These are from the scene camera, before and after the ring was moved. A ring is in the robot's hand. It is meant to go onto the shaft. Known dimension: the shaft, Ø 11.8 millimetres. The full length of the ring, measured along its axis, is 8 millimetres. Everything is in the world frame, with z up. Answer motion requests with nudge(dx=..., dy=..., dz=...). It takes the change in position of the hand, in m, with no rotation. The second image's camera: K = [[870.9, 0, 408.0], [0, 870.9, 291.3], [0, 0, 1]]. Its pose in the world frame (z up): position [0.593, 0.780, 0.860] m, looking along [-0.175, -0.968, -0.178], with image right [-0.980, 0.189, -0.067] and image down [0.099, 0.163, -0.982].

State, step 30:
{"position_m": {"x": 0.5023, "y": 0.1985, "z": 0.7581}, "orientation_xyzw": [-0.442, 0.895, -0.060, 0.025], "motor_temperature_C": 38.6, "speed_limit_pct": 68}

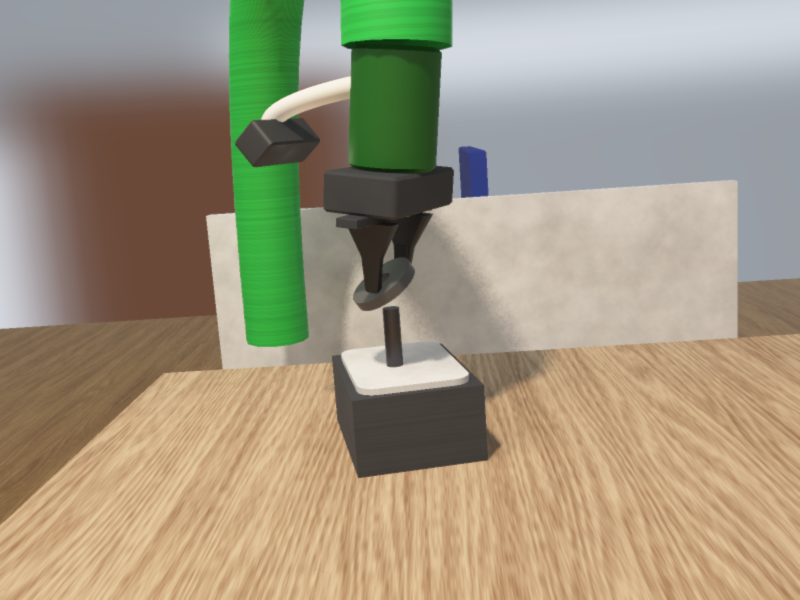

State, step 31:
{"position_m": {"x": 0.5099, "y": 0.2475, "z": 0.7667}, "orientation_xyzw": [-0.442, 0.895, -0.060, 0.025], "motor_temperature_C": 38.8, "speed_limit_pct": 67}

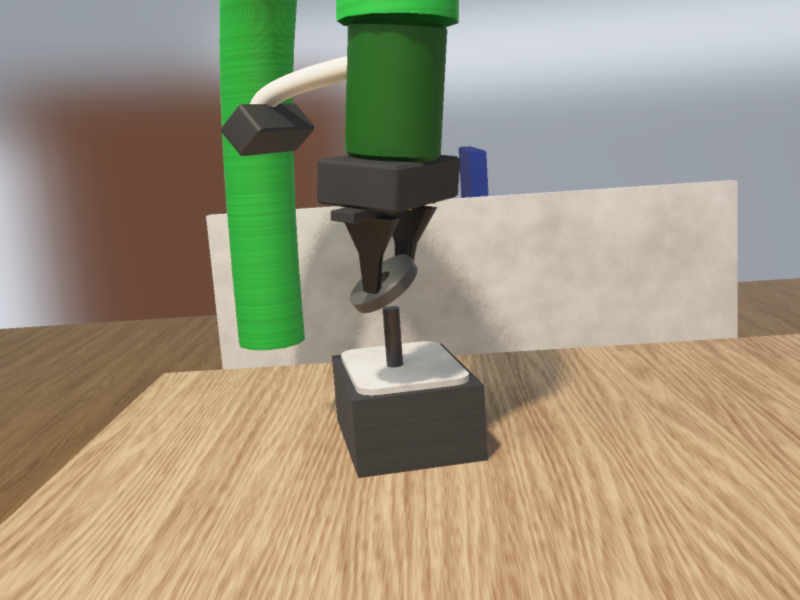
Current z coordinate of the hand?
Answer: 0.7667 m
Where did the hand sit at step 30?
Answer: {"x": 0.5023, "y": 0.1985, "z": 0.7581}
